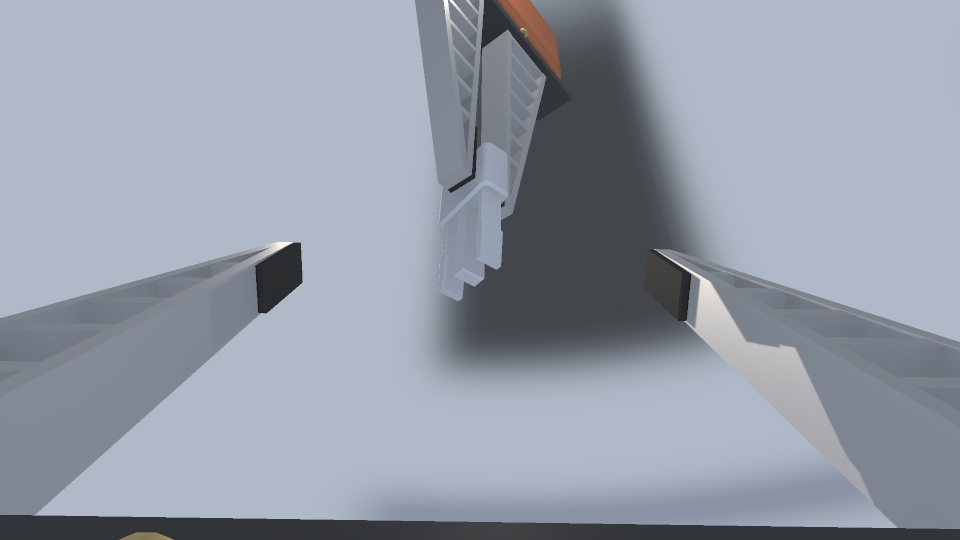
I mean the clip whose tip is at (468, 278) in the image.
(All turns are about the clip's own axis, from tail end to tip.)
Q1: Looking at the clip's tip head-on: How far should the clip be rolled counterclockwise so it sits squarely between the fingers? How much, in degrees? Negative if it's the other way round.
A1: -14

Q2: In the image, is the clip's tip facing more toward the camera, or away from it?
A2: toward

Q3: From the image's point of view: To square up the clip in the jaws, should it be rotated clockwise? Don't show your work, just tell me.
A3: yes

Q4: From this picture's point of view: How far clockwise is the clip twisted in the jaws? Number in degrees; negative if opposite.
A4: -14
